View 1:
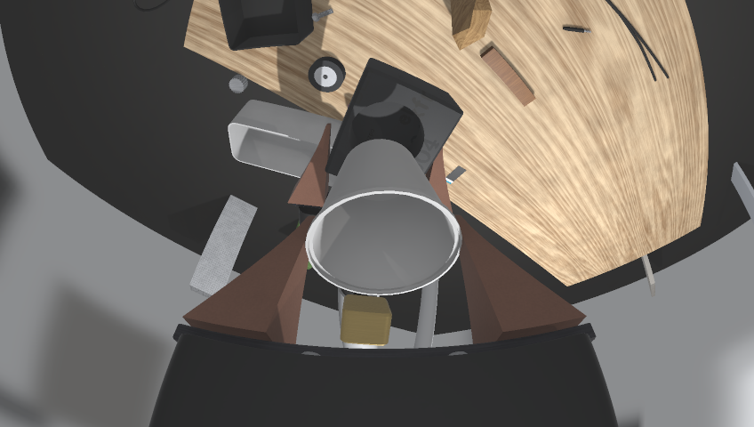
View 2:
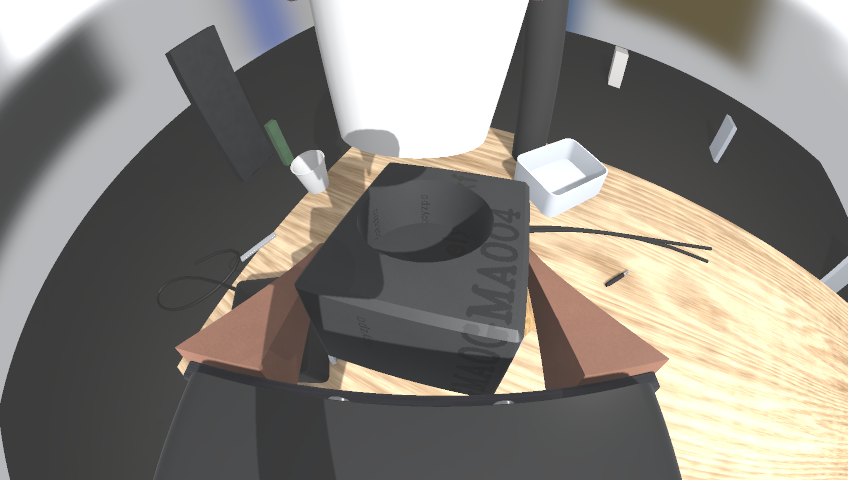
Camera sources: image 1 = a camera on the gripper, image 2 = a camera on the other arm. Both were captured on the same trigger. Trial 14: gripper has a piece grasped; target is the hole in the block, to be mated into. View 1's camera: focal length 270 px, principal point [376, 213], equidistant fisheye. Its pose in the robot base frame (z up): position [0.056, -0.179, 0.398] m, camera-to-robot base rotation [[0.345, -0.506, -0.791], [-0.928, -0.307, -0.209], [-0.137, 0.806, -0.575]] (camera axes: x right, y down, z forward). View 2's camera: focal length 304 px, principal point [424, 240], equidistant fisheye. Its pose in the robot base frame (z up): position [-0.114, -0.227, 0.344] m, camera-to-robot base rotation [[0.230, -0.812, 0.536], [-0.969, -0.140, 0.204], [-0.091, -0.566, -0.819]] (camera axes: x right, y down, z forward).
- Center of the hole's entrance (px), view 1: [386, 137]
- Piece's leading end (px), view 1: [379, 172]
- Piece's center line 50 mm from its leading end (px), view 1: [383, 240]
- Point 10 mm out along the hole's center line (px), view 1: [386, 144]
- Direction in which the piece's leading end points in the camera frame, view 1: [-0.02, -0.66, 0.75]
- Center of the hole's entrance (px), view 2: [425, 213]
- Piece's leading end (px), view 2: [413, 127]
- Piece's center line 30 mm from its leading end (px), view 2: [417, 18]
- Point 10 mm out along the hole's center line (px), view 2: [425, 189]
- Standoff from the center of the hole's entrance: 34.0 mm
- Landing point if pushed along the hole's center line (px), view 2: [415, 223]
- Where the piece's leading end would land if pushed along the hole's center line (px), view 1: [380, 144]
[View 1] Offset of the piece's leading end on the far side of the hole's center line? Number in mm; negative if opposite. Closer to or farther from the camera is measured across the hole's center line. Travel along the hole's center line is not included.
+5.1
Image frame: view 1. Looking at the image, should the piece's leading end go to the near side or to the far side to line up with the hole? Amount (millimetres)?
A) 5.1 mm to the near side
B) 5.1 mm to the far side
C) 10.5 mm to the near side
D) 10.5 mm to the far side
A
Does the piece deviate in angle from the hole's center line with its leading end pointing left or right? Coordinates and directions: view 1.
Left
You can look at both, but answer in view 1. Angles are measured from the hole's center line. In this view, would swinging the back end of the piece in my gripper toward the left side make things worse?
No
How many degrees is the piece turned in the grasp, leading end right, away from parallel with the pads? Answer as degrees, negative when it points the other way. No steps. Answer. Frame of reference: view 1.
-2.4
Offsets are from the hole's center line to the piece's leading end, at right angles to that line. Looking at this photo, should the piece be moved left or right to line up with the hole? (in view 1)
It should be moved right.
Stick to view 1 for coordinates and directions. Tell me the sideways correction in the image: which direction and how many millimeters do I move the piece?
Right, 4.2 mm
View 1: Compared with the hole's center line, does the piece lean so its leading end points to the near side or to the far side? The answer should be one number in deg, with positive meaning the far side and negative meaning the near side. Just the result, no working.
-0.8
